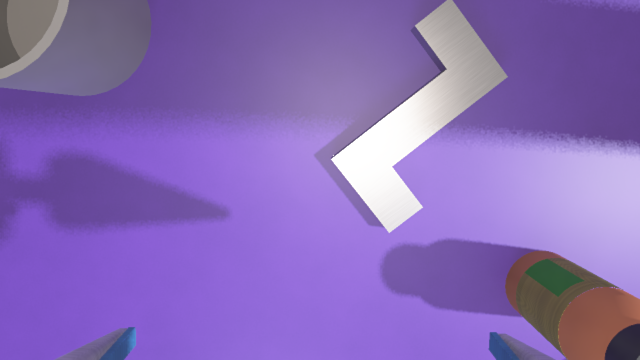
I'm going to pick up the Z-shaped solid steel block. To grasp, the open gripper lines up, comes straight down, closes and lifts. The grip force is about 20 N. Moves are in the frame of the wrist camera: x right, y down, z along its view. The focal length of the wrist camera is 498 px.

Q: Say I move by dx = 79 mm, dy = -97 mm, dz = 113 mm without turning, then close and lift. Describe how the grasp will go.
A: It's held firmly, and lifts cleanly.
